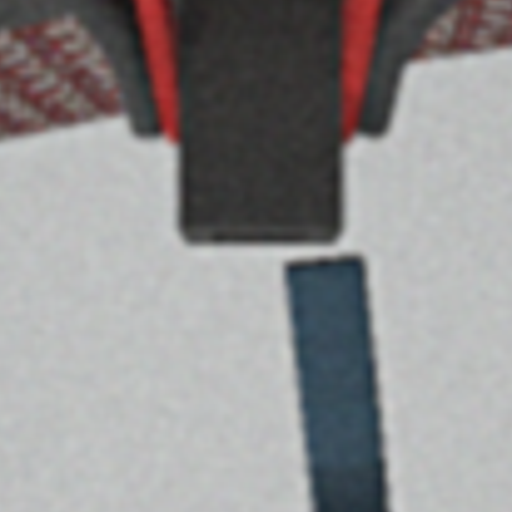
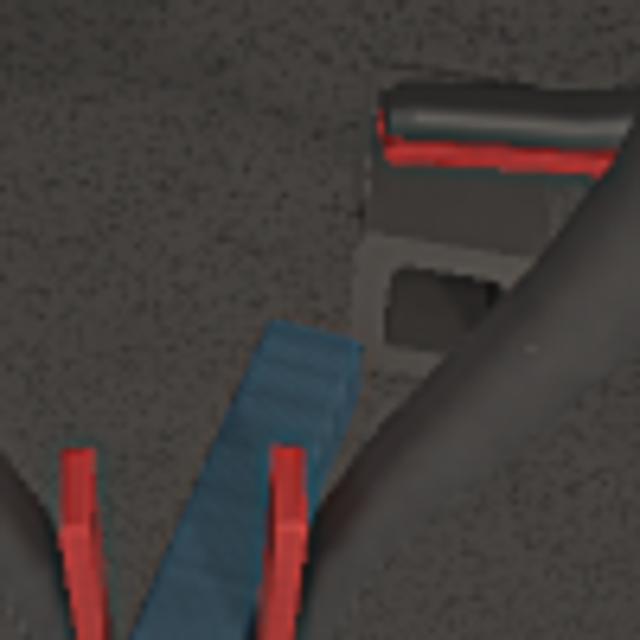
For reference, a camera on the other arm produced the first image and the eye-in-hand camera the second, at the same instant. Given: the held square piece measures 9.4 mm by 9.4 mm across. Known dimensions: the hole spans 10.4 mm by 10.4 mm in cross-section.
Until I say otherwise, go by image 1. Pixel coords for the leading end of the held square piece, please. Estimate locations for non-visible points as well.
(323, 260)

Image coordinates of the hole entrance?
(261, 238)

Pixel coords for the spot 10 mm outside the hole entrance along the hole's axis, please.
(261, 331)

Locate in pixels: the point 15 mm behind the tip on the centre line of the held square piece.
(337, 386)

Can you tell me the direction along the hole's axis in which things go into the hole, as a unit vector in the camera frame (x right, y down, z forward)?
[0.00, -1.00, -0.03]

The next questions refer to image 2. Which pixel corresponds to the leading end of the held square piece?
(313, 360)

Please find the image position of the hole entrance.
(441, 314)

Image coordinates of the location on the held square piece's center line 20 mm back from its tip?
(247, 518)

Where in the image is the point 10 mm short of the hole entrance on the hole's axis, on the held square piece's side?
(436, 385)

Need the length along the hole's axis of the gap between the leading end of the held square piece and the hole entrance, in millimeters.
1.5 mm

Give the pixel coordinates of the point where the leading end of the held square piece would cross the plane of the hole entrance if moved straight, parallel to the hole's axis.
(315, 350)

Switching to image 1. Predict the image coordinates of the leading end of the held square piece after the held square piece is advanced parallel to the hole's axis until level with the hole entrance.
(323, 247)

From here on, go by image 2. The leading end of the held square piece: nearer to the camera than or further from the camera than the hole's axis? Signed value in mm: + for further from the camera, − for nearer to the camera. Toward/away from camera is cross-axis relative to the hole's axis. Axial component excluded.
6.7

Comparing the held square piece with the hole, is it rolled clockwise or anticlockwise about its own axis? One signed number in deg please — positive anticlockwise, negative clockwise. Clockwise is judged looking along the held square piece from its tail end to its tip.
3

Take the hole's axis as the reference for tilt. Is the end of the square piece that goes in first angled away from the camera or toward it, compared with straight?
toward

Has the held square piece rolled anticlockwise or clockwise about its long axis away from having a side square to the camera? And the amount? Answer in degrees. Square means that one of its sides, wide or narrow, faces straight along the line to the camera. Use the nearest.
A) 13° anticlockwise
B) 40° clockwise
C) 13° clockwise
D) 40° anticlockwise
A

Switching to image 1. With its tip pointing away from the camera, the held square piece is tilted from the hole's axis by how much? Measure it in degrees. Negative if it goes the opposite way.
-11

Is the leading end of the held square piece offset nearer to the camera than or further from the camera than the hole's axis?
further
